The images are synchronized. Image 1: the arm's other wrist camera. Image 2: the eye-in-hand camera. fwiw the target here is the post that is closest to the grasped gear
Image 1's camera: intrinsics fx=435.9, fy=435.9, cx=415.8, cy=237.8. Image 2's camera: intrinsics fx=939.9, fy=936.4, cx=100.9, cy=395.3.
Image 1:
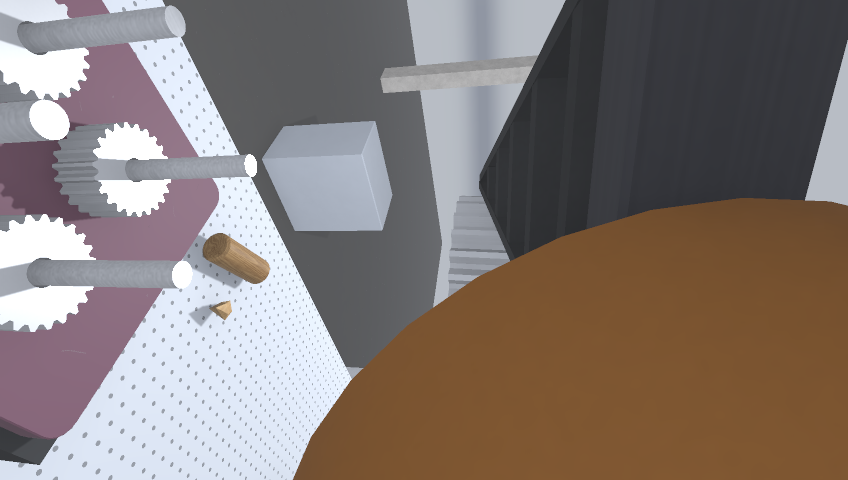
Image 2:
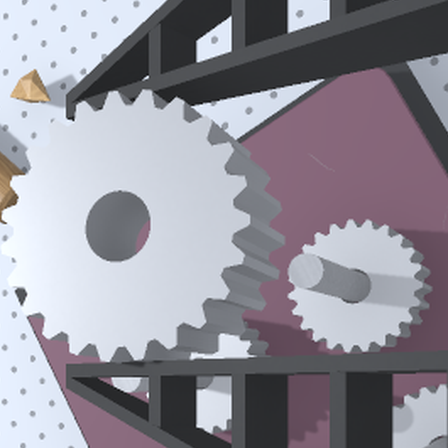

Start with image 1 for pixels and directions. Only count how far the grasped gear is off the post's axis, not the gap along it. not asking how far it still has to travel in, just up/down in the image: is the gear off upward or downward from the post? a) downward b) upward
b
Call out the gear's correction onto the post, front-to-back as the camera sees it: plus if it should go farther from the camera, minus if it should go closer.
+1 mm
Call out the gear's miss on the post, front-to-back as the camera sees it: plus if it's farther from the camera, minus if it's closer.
-1 mm
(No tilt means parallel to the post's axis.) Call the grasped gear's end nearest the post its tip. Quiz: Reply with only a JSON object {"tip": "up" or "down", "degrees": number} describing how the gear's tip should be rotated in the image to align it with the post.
{"tip": "down", "degrees": 3}
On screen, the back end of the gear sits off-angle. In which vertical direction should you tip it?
Up
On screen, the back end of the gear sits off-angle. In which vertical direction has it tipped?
Down
